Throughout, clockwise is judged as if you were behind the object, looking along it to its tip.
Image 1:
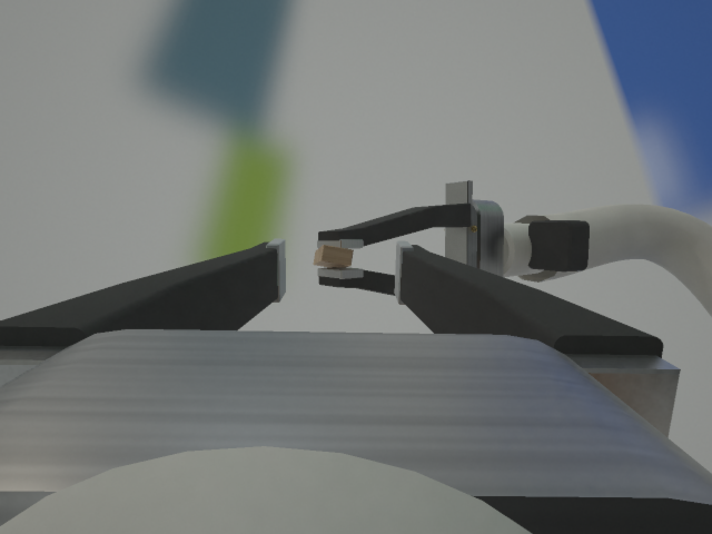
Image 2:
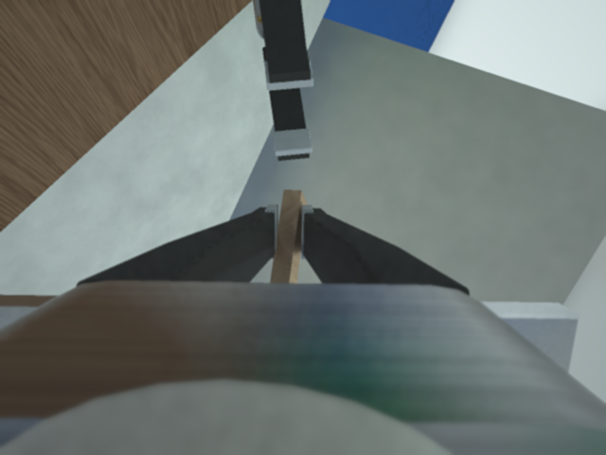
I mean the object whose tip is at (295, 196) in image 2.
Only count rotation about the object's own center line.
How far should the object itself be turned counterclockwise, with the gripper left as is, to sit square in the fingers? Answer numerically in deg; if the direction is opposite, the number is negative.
-11
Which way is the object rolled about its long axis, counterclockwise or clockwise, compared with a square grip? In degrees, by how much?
counterclockwise, 11°
